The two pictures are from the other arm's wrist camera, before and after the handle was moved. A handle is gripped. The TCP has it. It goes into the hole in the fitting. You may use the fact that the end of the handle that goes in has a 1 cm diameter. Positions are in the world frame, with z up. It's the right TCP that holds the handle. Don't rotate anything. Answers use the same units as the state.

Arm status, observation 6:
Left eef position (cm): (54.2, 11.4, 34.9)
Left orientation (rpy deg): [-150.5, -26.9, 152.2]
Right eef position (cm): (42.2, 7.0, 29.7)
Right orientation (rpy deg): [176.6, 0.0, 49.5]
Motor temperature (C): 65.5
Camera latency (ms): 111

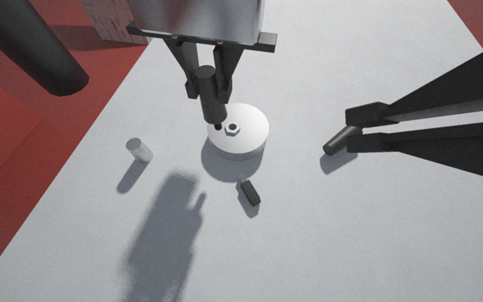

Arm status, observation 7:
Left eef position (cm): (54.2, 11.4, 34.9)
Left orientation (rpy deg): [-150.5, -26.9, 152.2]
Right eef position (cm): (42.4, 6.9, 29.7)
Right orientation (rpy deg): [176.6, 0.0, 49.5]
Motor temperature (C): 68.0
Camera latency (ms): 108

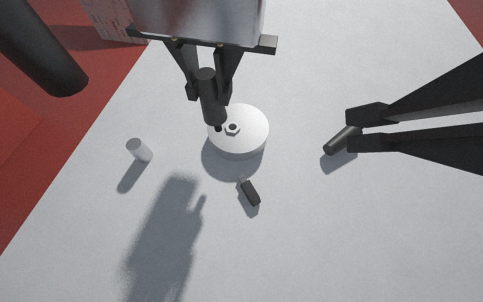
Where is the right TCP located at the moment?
(42.4, 6.9, 29.7)
